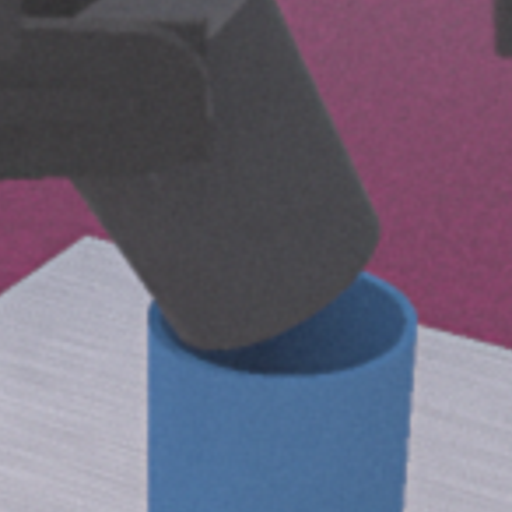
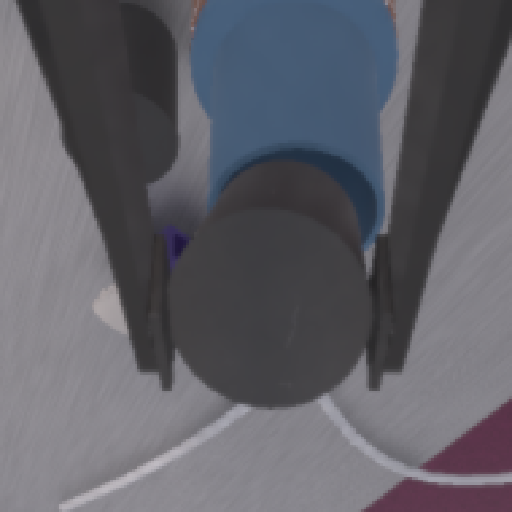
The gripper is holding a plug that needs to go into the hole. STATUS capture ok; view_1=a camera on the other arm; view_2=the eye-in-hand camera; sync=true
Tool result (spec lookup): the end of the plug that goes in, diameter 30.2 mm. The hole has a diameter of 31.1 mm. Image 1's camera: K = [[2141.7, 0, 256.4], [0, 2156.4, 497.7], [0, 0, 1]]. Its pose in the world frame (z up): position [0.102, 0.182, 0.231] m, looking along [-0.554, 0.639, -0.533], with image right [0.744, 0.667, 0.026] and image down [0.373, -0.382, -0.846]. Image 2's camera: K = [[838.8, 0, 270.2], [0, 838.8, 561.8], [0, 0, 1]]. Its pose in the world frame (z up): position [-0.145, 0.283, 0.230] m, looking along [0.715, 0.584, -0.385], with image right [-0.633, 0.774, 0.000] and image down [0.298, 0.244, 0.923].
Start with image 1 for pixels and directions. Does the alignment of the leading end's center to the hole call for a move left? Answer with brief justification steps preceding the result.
Leading end at (276, 273), hole at (282, 316)
Gap along the axis ≈ 7.1 mm
Pushed straight in, it lands at (274, 324)
Its miss has a component of 7.4 px left
Scale that way ≈ 8.0 px/mm
Offset = 7.4 / 8.0 = 0.9 mm
Final answer: no

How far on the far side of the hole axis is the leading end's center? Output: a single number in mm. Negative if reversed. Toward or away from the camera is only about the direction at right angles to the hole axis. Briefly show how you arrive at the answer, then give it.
Image 1: leading end at (276, 273), hole at (282, 316)
Image 2: leading end at (284, 241), hole at (296, 216)
Let g be the gap along the axis, d the offset away from image 1's camera, and s the offset to the right in image 1
s ≈ -0.9 mm
In image 1 it looks 5.2 mm out along the axis: 0.89 g + 0.46 d = 5.2
In image 2 it looks -2.3 mm across the axis (right is positive): 1.0 d - 0.02 s = -2.3
Solving: g = 7.0 mm, d = -2.3 mm
Final answer: -2.3

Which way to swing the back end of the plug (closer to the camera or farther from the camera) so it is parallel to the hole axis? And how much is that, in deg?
farther, 5 deg

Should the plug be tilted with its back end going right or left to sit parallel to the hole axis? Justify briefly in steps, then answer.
Leading end at (276, 273)
10 mm back along its center line: (238, 208)
If it were straight, that would be at (279, 197)
The difference has a component of 40.0 px left
At about 8.31 px/mm, that's 40.0 / 8.31 = 4.8 mm
Its back end leans asin(4.8 / 10) = 29° that way, so its leading end points right
Final answer: right
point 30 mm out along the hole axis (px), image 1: (290, 88)
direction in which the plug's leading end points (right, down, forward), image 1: [0.46, 0.72, 0.52]
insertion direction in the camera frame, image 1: [-0.03, 0.85, 0.53]
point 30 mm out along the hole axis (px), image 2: (298, 345)
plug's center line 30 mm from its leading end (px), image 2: (271, 302)
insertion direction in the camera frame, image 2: [0.00, -0.92, 0.39]
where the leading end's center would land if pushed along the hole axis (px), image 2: (283, 213)
